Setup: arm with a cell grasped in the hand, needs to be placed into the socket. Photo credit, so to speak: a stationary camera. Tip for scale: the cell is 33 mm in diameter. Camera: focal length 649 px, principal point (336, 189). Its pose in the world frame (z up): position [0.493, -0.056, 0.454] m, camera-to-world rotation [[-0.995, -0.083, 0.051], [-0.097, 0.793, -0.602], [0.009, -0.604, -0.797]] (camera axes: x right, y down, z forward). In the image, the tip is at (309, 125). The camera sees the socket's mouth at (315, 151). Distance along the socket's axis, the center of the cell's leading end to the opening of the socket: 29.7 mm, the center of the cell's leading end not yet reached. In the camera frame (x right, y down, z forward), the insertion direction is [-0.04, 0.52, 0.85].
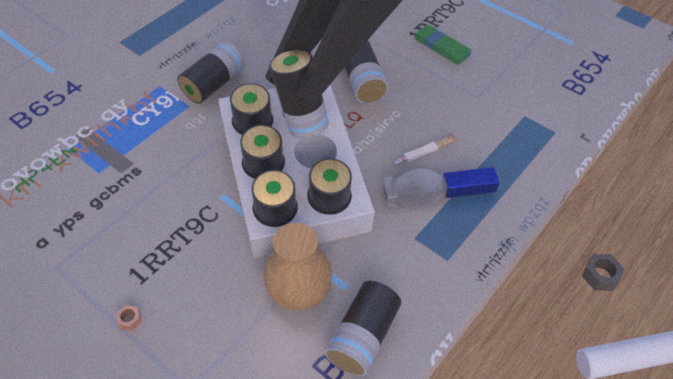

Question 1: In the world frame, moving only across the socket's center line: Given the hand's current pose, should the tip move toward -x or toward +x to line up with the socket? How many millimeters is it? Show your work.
Move to the right ≈ 5.6 mm, along [-0.99, -0.11, -0.03]
Move away from the viewer ≈ -3.9 mm, along [0.11, -0.99, 0.10]
x: 5.6 × -0.99 + -3.9 × 0.11 = -6.0 mm
=> 6.0 mm -x

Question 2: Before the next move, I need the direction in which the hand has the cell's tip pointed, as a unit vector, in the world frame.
[-0.22, 0.14, -0.97]

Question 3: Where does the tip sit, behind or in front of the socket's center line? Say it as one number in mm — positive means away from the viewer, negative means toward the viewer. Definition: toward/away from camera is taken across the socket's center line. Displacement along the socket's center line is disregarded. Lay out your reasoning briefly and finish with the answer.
Tip at (309, 125), socket at (315, 151)
Gap along the axis ≈ 29.7 mm
Pushed straight in, it lands at (309, 147)
Its miss has a component of 3.8 px away from the viewer
Scale that way ≈ 0.98 px/mm
Offset = 3.8 / 0.98 = 3.9 mm
=> 3.9

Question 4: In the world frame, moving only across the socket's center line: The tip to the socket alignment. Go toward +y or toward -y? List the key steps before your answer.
Move to the right ≈ 5.6 mm, along [-0.99, -0.11, -0.03]
Move away from the viewer ≈ -3.9 mm, along [0.11, -0.99, 0.10]
y: 5.6 × -0.11 + -3.9 × -0.99 = 3.2 mm
=> +y

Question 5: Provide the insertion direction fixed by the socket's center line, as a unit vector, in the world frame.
[0.04, -0.09, -0.99]

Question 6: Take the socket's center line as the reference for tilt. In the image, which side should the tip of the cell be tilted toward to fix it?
Left

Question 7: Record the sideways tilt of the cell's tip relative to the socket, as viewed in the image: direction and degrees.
Right, 13°

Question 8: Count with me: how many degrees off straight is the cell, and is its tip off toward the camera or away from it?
16 degrees, toward the camera.

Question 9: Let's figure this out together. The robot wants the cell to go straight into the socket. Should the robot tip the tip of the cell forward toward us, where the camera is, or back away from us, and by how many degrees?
Back away from us, 16 degrees.

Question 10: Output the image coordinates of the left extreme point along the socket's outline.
(294, 150)

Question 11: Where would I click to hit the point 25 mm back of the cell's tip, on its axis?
(301, 100)

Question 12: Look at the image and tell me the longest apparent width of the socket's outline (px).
43

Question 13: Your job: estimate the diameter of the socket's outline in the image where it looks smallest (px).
35

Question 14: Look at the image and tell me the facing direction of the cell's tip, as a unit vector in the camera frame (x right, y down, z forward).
[0.19, 0.72, 0.67]

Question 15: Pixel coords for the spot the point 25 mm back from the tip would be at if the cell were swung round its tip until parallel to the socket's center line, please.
(309, 106)

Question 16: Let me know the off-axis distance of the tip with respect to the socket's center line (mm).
6.8

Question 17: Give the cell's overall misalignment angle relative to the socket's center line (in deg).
20
